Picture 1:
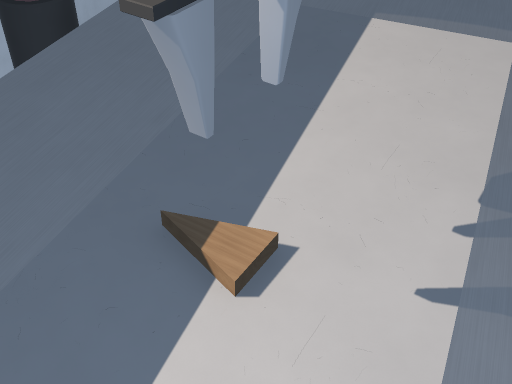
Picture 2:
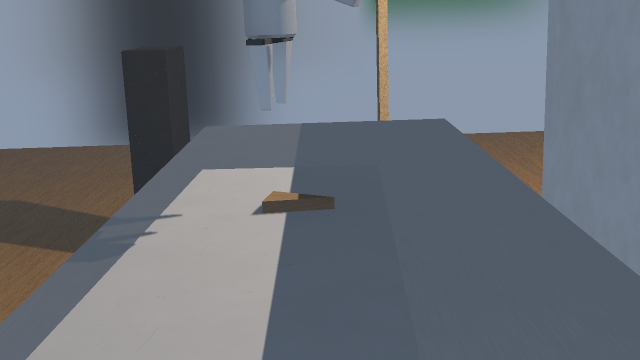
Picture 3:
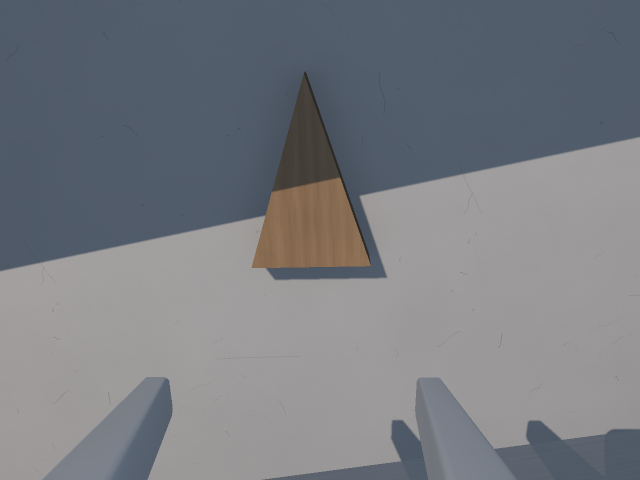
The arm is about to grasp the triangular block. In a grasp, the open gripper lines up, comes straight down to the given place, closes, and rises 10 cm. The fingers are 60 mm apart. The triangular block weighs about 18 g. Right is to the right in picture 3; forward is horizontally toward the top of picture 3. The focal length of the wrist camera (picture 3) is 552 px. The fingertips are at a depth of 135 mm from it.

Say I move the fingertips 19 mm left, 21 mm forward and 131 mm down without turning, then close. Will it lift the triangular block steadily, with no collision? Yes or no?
No

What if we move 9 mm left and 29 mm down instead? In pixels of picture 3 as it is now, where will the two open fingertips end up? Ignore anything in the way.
[167, 333] and [370, 333]

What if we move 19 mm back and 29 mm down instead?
[202, 387] and [398, 387]
